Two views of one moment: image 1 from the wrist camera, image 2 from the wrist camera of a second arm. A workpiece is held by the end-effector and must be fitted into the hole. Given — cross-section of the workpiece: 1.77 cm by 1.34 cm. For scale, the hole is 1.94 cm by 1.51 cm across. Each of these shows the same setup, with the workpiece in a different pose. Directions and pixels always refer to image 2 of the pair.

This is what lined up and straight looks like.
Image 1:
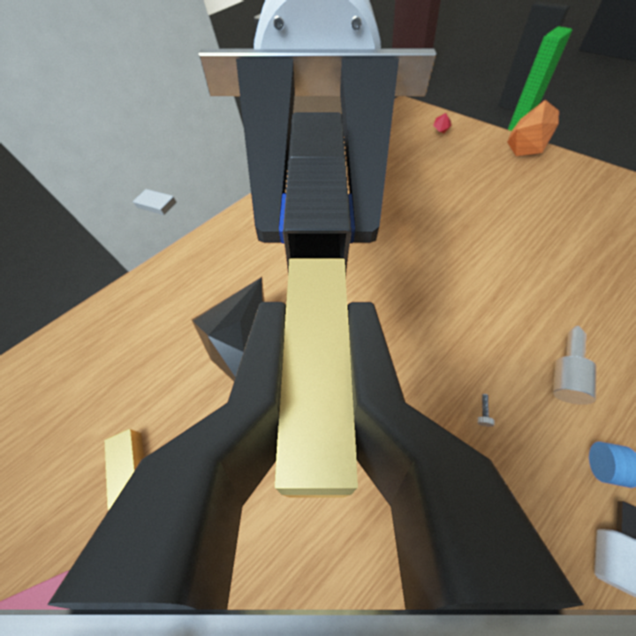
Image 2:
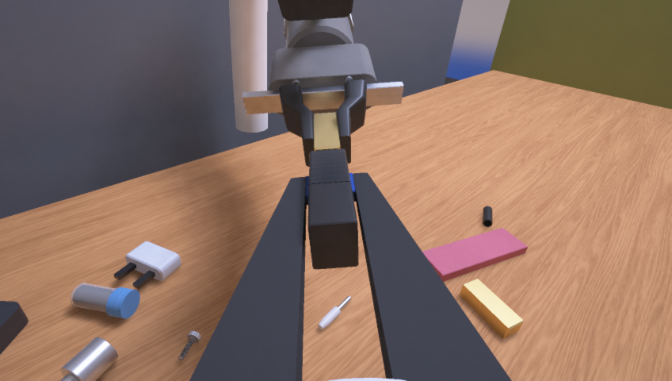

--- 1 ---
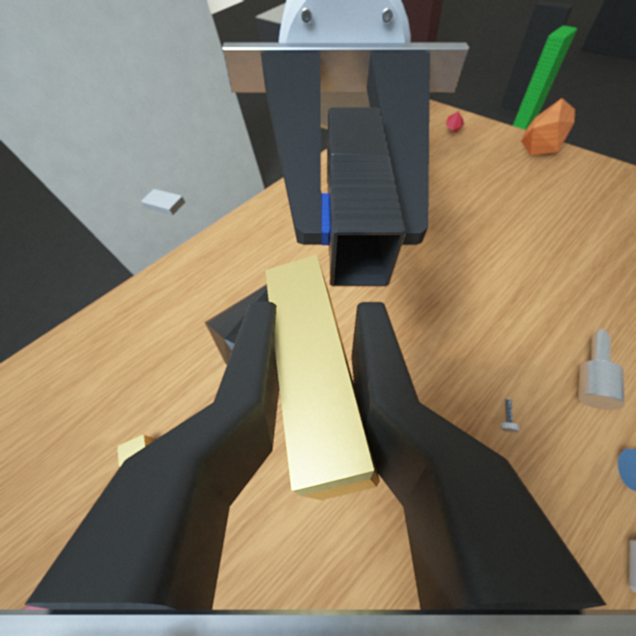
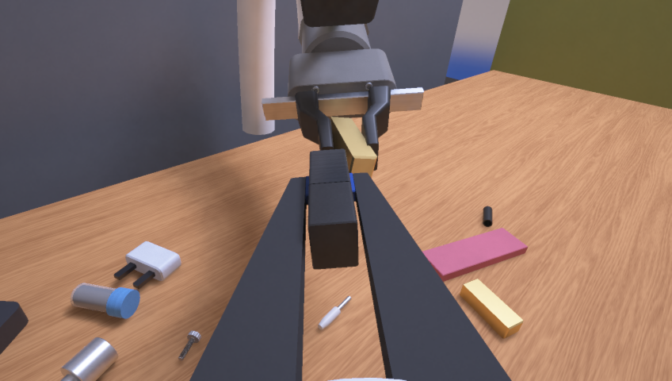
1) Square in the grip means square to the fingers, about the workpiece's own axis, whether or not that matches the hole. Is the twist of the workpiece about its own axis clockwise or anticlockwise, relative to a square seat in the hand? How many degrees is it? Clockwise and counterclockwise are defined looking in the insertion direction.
13° anticlockwise
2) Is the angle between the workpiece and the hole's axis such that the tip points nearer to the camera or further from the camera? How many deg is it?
5° further
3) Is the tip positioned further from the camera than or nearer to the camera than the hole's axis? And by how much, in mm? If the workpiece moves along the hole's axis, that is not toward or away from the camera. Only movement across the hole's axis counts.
6 mm further
